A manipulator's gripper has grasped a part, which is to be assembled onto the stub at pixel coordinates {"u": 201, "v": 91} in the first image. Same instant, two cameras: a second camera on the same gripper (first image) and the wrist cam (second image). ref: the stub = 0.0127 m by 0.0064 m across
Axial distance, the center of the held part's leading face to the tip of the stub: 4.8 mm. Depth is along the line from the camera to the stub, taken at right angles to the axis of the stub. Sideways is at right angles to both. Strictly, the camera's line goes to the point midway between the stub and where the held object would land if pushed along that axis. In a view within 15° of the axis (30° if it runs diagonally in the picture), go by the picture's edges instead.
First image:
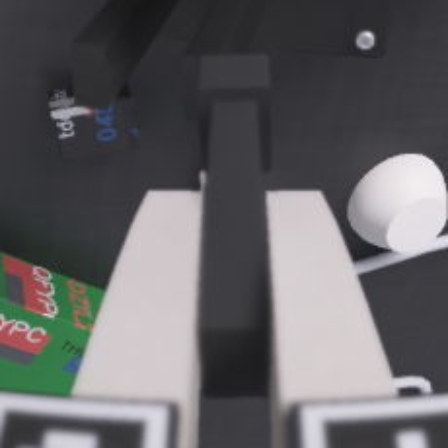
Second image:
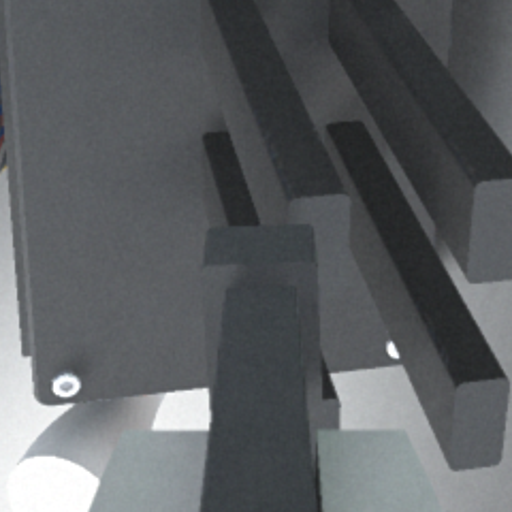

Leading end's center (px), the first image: [235, 97]
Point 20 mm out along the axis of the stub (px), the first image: [169, 158]
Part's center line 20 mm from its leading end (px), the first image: [235, 187]
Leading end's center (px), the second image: [263, 302]
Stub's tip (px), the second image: [318, 249]
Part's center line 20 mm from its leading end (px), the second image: [262, 418]
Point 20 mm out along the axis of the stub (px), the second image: [369, 375]
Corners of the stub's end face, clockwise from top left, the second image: [288, 198], [351, 193], [346, 297], [286, 303]
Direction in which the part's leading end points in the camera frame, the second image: [0.00, -0.26, 0.97]
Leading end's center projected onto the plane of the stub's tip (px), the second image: [254, 275]
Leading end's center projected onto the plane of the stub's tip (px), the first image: [240, 82]
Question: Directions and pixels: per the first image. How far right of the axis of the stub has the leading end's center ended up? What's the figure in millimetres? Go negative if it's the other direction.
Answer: 5
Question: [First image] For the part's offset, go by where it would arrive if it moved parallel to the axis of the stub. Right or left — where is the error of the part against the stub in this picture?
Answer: Right
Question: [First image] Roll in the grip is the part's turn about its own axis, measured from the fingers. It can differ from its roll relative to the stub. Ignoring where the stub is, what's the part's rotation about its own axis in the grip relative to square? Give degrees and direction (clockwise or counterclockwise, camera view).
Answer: 2° counterclockwise
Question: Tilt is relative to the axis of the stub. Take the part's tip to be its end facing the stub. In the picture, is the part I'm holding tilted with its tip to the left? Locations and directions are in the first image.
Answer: Yes
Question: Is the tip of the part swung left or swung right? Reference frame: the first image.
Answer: It's swung left.
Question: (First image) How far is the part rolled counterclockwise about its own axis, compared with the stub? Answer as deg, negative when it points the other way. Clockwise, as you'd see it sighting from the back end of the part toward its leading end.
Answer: 2
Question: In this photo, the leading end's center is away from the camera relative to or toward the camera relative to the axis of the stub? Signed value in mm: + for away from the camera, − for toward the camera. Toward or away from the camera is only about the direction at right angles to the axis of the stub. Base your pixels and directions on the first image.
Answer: -4
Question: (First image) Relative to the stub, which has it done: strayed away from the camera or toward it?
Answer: toward
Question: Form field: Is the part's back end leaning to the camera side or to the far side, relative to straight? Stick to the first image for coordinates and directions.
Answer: The back end leans 4° to the far side.
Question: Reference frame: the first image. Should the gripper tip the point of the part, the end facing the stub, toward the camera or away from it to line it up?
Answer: Away from it
